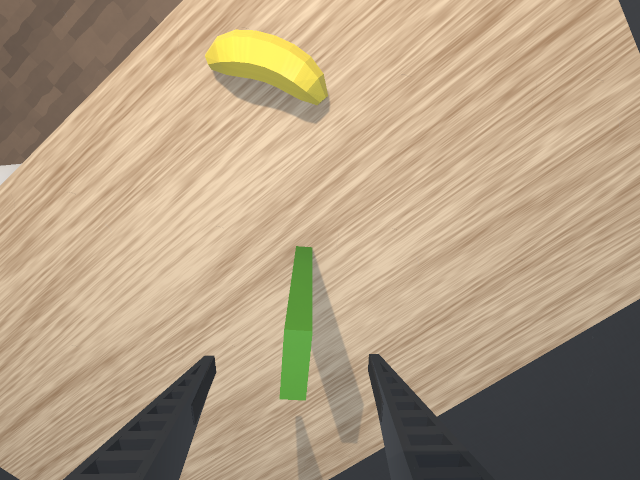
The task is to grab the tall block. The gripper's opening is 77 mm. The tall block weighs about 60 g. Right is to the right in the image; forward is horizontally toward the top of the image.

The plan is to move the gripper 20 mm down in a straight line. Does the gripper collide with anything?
No.
